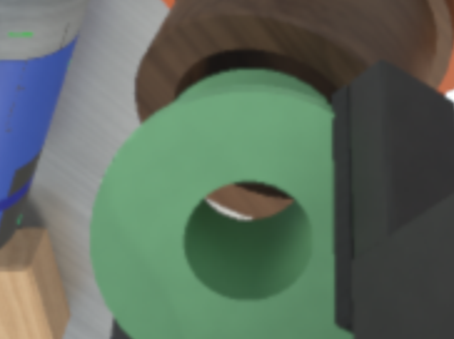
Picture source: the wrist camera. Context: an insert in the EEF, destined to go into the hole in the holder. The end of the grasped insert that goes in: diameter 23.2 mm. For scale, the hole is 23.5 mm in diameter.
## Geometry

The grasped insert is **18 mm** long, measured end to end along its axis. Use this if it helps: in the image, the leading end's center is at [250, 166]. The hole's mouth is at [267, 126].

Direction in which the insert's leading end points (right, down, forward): [-0.04, -0.20, 0.98]
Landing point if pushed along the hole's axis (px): [267, 126]
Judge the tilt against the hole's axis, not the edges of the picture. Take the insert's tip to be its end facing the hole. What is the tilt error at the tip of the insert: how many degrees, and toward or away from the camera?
26° away from the camera
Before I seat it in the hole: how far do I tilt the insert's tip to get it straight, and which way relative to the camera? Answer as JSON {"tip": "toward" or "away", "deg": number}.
{"tip": "toward", "deg": 26}
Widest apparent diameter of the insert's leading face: 204 px
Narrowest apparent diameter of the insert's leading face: 189 px
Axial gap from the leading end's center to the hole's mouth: 6.6 mm
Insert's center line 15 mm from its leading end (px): [249, 227]
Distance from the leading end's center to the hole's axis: 0.0 mm
